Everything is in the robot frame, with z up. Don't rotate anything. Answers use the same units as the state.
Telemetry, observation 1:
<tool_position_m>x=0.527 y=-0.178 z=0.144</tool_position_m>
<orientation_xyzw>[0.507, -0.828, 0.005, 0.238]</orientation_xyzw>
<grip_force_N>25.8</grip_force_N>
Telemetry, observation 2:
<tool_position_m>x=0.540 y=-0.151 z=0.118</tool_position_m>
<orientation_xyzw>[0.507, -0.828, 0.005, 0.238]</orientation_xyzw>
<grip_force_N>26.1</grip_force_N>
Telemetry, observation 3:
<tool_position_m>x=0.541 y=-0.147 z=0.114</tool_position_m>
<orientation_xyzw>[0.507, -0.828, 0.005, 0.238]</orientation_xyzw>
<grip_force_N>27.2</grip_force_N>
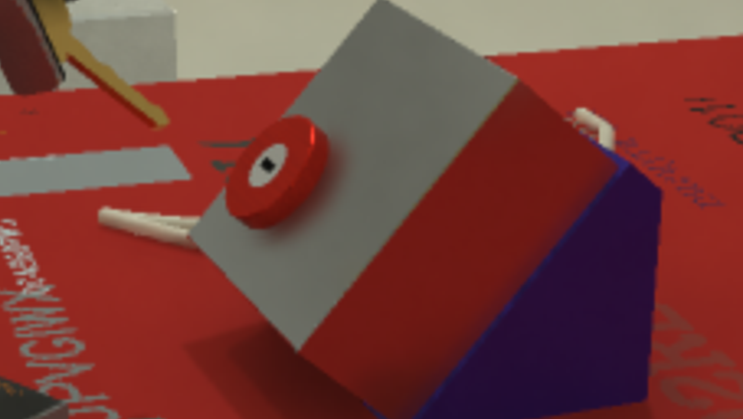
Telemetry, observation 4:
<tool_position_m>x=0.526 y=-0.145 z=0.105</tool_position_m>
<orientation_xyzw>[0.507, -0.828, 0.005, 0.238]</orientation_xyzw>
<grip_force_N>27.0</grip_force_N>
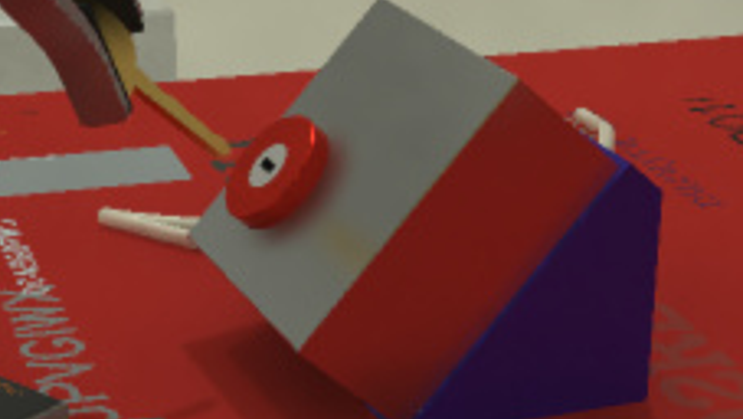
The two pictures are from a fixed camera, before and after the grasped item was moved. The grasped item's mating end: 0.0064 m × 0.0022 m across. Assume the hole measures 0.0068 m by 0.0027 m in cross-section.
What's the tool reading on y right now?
-0.145 m
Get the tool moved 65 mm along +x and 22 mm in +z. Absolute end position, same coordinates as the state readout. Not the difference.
x=0.591 y=-0.145 z=0.127
